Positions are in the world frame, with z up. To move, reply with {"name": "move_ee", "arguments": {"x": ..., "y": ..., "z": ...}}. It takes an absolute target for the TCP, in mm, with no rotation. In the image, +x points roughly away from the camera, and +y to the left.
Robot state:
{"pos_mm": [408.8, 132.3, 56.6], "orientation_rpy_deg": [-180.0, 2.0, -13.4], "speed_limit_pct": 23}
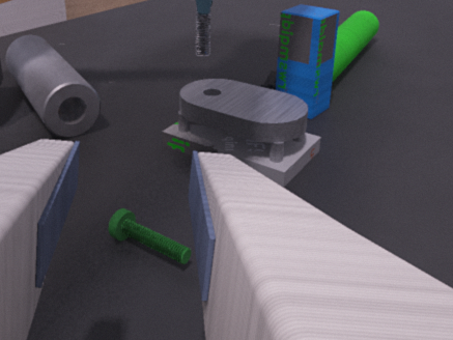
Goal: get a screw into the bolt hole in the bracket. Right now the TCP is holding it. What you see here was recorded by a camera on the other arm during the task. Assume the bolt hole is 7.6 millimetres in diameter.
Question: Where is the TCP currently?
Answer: [408.8, 132.3, 56.6]
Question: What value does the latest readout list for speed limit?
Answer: 23%
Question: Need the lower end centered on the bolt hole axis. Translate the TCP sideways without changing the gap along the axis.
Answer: {"name": "move_ee", "arguments": {"x": 407.6, "y": 128.5, "z": 56.6}}
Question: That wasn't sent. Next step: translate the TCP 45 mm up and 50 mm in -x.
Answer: {"name": "move_ee", "arguments": {"x": 358.8, "y": 132.3, "z": 101.6}}
